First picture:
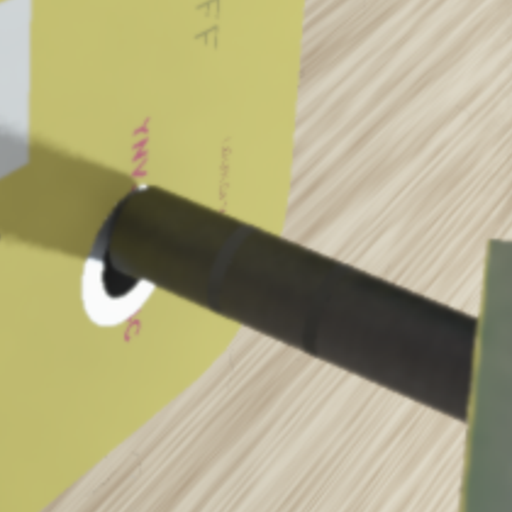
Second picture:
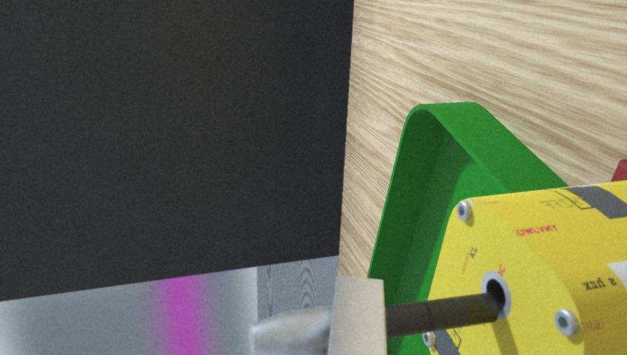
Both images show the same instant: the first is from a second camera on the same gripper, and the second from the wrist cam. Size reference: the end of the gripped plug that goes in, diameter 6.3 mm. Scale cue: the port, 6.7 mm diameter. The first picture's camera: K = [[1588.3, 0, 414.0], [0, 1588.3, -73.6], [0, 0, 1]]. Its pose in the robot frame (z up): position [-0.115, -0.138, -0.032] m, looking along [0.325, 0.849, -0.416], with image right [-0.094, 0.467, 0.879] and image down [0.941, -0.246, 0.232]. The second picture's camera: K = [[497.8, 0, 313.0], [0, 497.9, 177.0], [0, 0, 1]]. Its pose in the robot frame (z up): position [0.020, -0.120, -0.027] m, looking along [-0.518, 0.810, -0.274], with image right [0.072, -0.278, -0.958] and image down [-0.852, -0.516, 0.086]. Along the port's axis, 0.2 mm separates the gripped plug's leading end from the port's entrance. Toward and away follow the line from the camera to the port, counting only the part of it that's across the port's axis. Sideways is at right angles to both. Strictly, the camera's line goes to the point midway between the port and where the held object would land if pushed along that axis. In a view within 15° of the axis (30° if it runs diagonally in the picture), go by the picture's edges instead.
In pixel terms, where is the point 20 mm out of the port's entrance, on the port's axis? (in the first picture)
(372, 350)
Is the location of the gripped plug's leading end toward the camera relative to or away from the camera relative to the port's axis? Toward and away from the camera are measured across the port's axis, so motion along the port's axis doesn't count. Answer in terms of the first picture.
Toward
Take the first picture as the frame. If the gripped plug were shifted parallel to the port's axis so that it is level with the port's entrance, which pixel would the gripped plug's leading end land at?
(124, 222)
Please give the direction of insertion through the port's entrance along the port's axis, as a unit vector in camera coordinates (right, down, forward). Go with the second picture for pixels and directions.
[0.96, -0.09, 0.27]
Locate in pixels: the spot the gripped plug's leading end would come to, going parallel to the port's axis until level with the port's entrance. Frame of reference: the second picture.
(494, 306)
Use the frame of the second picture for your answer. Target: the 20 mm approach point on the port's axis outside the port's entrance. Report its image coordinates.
(411, 309)
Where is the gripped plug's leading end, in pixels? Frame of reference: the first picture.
(127, 223)
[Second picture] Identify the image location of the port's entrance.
(495, 294)
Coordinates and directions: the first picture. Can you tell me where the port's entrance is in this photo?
(129, 254)
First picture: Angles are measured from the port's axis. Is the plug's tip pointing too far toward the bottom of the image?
No
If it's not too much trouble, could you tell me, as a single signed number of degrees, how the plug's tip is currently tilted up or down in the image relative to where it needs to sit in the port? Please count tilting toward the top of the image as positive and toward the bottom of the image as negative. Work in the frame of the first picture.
+2°
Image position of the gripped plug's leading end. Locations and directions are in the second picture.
(493, 306)
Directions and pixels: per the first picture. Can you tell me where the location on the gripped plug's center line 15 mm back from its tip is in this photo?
(308, 300)
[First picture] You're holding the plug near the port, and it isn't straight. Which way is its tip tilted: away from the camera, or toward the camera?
toward
